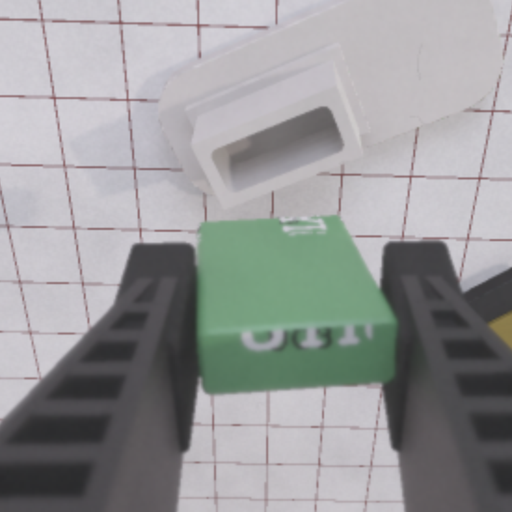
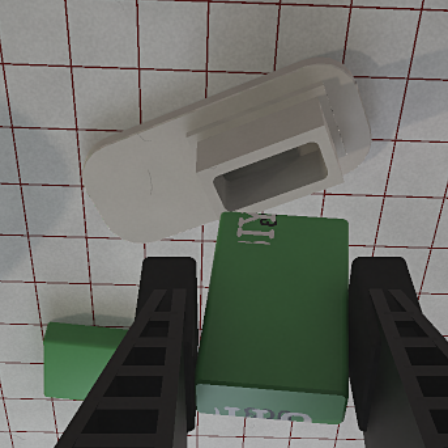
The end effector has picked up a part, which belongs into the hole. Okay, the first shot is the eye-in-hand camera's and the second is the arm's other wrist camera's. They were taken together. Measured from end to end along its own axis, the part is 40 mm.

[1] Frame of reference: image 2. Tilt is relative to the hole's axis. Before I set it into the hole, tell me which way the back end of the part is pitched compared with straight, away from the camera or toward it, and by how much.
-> Away from the camera by 9°
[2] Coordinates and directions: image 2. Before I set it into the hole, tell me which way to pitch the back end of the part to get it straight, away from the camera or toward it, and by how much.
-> Toward the camera by 9°
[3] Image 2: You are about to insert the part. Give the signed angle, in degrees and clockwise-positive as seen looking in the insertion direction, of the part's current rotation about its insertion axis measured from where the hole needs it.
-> +22°
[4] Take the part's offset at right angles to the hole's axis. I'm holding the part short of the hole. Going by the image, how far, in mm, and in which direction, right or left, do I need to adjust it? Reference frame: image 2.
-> 1 mm, left
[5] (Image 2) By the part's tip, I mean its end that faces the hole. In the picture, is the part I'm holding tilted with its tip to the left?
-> No
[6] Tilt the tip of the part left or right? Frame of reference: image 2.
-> Left
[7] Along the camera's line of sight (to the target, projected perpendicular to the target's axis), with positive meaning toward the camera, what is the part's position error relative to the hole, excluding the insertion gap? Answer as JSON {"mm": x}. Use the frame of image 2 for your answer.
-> {"mm": 4}
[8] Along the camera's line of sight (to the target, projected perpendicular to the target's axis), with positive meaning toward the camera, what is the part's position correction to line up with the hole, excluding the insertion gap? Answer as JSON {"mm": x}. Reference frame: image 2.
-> {"mm": -4}
